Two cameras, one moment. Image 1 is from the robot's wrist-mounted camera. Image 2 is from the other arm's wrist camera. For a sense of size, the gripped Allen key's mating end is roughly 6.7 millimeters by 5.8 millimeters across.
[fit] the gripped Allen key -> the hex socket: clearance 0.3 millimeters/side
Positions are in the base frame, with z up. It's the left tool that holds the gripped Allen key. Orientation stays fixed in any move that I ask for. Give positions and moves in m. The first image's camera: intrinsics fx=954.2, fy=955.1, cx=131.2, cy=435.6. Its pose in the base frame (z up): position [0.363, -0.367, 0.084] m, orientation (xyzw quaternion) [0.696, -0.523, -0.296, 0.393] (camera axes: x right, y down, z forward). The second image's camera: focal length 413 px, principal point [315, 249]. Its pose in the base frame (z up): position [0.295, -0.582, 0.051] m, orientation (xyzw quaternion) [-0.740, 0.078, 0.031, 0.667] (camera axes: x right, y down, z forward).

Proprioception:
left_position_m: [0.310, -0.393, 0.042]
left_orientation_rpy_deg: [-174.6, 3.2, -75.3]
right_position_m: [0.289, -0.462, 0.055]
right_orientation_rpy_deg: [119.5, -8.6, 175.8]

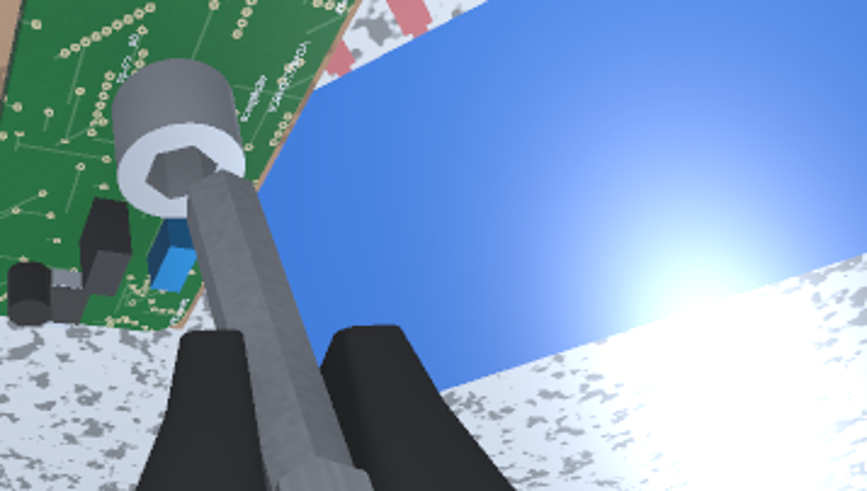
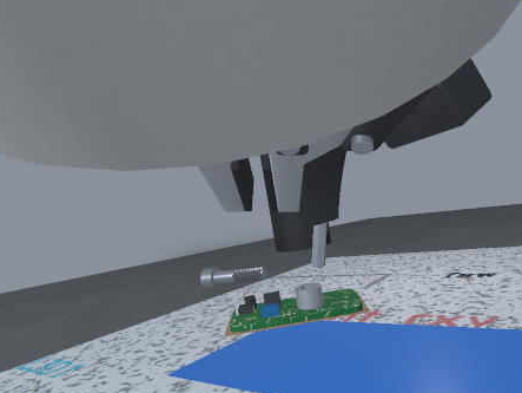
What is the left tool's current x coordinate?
0.310
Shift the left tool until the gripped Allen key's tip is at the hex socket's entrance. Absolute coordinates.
[0.304, -0.392, 0.033]
